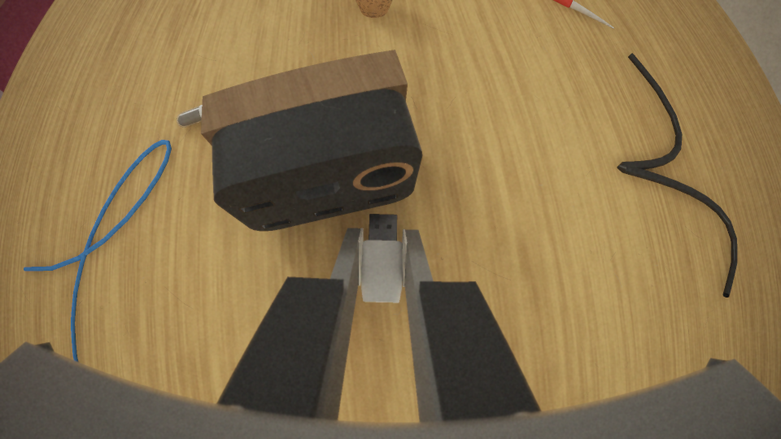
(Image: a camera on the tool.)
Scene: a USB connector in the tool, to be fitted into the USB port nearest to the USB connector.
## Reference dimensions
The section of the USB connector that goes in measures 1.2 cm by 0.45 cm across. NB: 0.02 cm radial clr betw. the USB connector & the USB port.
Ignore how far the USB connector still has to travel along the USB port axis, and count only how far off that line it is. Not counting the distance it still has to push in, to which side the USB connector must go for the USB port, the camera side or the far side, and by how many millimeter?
To the far side, 2.7 mm.

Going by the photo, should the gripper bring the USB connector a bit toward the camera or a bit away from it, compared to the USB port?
A bit away from the camera, 2.7 mm.

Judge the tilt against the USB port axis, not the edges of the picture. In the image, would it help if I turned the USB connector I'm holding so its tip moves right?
No

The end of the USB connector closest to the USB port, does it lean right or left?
It leans right.

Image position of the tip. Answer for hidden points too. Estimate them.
(383, 215)

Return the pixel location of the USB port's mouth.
(382, 199)

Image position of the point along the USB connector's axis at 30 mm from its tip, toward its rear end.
(381, 284)

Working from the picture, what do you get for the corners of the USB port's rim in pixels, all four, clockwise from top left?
(369, 200), (396, 194), (396, 198), (369, 204)

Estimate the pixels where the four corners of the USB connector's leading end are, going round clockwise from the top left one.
(369, 213), (397, 214), (396, 217), (369, 216)

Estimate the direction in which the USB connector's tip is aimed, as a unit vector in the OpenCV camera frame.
[0.02, -0.96, 0.26]

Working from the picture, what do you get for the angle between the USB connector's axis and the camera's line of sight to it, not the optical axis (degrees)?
74°

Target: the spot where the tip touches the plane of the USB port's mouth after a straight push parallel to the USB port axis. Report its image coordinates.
(379, 198)
